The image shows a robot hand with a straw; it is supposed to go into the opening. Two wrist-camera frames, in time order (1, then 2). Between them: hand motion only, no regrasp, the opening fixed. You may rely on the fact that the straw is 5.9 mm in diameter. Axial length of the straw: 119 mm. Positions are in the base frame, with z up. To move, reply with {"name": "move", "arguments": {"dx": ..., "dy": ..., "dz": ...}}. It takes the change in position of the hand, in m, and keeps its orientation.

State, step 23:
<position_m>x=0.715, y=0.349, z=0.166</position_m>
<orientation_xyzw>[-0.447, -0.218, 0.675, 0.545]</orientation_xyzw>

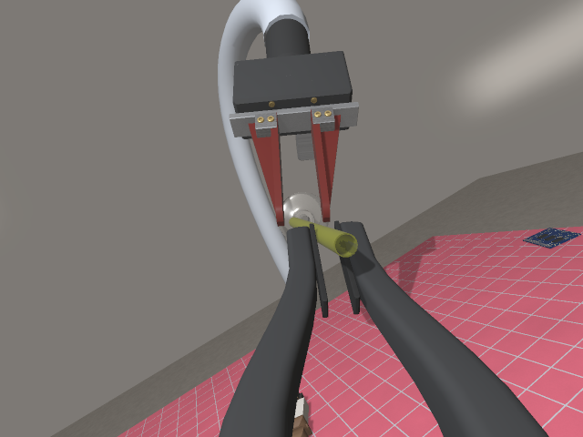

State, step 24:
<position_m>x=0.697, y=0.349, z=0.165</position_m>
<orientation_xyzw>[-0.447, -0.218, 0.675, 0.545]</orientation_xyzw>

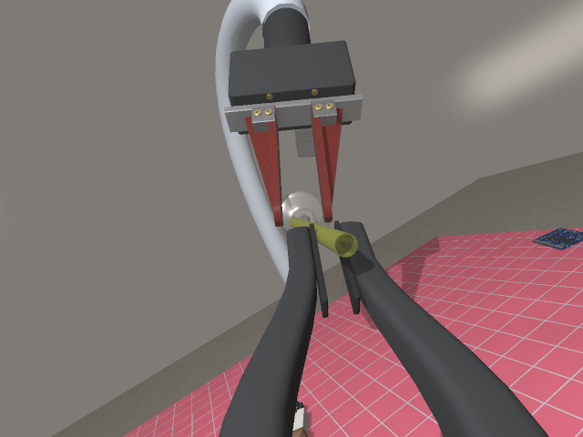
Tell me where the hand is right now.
x=0.697, y=0.349, z=0.165

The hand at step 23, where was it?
x=0.715, y=0.349, z=0.166

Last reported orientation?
[-0.447, -0.218, 0.675, 0.545]
